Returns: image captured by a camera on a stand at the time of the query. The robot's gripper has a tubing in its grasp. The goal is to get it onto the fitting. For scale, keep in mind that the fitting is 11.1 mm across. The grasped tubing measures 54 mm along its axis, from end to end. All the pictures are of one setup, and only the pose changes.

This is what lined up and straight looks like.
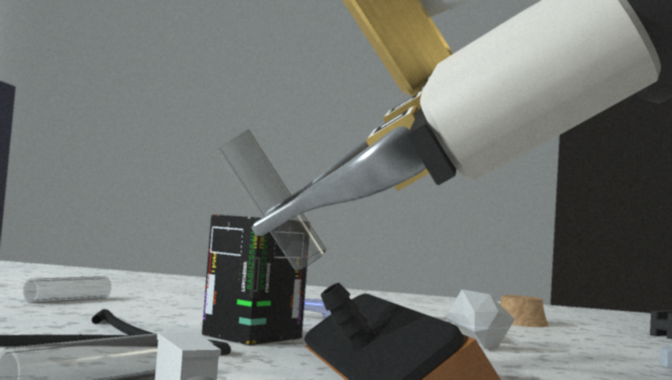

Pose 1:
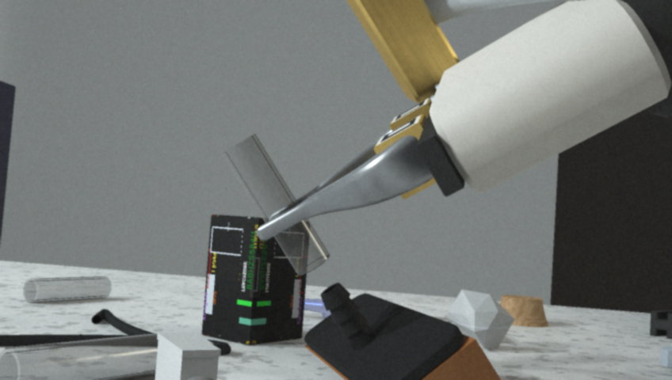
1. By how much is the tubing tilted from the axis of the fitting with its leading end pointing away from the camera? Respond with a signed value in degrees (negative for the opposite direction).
0.4
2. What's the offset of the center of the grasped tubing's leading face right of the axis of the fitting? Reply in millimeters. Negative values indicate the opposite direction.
0.0
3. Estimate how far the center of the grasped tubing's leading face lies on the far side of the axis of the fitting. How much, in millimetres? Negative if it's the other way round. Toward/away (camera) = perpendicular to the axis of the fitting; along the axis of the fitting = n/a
0.1
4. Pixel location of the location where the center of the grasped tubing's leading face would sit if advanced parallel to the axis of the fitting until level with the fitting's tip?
(329, 289)
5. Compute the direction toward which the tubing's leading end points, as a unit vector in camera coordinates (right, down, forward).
[0.51, 0.85, 0.12]

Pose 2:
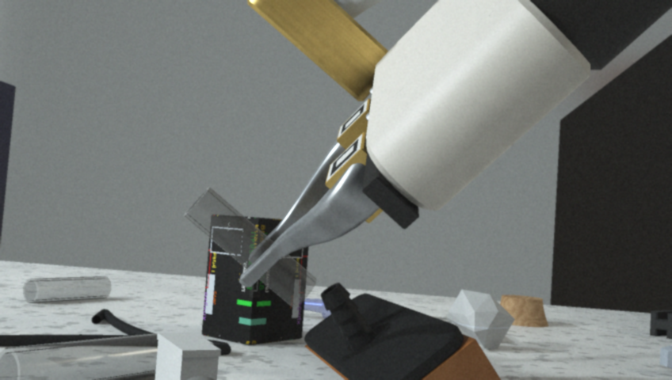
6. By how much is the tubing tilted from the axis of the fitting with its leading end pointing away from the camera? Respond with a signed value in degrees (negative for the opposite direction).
3.5
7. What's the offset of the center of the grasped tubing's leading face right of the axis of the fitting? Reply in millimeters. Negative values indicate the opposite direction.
-8.9
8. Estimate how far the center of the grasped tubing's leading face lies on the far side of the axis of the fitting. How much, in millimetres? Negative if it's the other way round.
3.5
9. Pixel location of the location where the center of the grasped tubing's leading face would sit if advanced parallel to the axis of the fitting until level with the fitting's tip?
(309, 300)
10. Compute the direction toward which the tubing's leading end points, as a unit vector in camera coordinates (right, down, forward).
[0.73, 0.66, 0.20]

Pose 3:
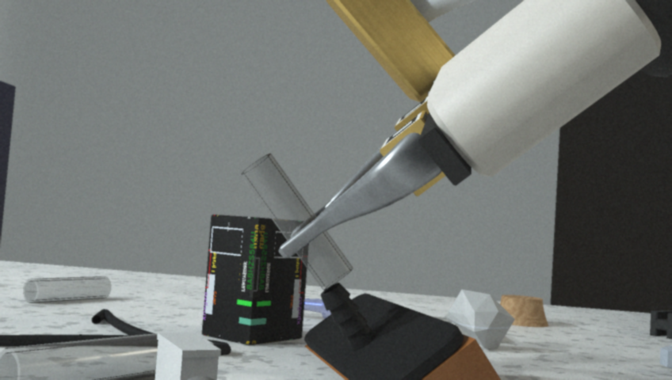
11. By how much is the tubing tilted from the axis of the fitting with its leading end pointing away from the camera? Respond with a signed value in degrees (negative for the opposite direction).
-8.3
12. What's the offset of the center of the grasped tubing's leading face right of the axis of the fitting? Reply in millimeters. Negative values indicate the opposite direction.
4.7
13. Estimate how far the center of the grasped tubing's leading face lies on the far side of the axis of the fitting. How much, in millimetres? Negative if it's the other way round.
-1.7
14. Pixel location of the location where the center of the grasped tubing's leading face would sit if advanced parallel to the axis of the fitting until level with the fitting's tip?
(341, 283)
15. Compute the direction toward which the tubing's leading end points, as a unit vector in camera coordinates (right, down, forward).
[0.58, 0.81, -0.02]

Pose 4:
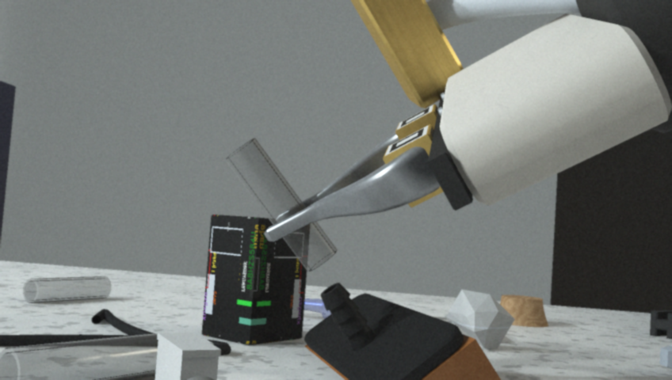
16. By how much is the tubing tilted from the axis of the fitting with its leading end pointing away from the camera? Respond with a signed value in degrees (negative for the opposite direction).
-4.0
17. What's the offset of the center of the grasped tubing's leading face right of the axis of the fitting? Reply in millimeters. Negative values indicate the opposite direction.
3.6
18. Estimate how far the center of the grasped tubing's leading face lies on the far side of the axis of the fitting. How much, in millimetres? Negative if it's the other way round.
5.9
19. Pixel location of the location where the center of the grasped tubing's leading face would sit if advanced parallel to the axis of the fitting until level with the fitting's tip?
(335, 281)
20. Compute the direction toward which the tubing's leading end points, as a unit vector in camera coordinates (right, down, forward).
[0.59, 0.81, 0.05]

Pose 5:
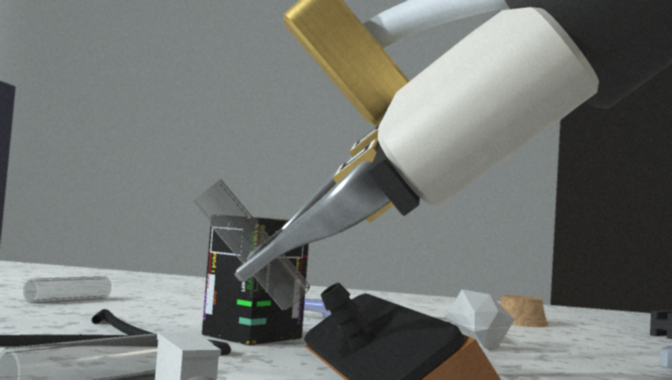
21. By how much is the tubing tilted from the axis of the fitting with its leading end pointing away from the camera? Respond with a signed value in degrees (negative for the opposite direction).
-1.7
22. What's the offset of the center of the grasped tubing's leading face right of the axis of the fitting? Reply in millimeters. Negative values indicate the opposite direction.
-12.4
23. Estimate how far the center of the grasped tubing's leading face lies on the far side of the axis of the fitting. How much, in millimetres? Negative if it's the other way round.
5.8
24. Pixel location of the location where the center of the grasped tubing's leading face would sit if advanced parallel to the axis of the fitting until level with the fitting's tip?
(300, 304)
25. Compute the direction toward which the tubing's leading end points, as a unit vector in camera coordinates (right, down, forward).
[0.63, 0.77, 0.10]

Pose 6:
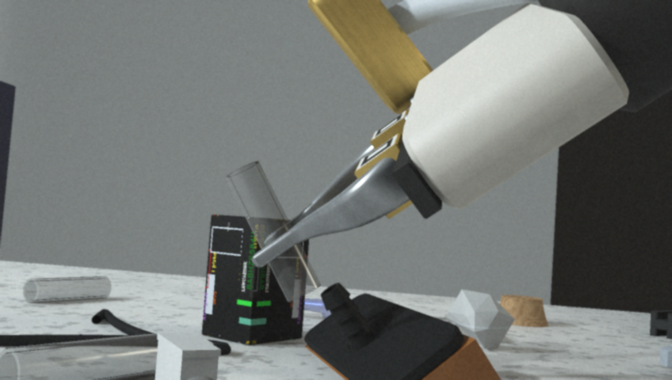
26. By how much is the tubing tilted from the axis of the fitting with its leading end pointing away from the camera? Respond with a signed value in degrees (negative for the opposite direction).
-8.6
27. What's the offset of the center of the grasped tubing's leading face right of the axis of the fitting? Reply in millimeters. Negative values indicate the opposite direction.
-9.0
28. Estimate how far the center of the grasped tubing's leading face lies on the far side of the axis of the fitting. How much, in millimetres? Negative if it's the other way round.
4.5
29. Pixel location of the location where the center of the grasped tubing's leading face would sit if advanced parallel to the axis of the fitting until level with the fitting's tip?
(308, 300)
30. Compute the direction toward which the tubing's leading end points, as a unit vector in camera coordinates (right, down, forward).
[0.45, 0.89, -0.04]

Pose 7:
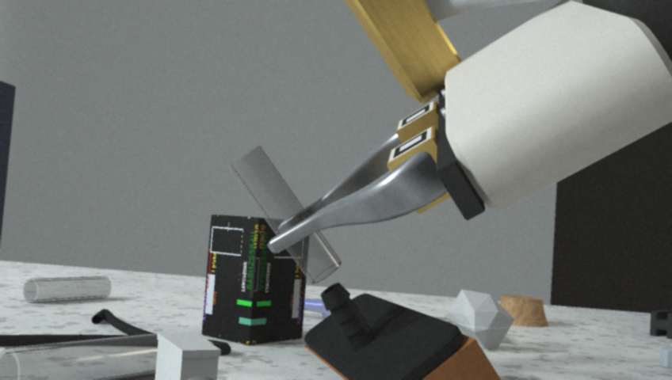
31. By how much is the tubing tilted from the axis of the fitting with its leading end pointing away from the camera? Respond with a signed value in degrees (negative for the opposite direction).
-1.0
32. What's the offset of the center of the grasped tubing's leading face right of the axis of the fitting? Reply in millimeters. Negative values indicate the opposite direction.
2.3
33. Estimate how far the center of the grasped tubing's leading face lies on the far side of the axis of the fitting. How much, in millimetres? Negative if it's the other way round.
-1.1
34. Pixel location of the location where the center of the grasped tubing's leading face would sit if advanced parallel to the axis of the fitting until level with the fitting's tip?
(335, 286)
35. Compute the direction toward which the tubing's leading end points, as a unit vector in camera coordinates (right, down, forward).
[0.57, 0.82, 0.10]
